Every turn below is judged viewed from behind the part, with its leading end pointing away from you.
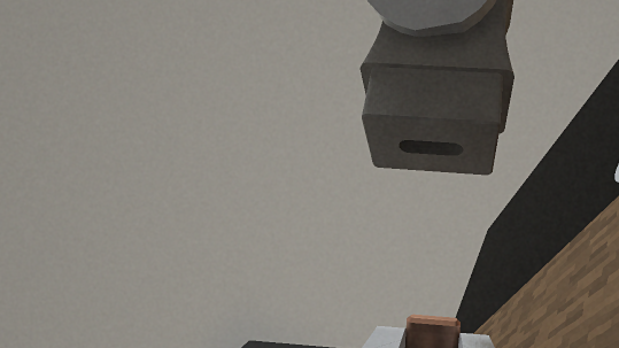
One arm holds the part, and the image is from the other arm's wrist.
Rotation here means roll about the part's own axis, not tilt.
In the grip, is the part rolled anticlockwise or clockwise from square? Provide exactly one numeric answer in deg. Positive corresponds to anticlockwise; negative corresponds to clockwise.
3.8
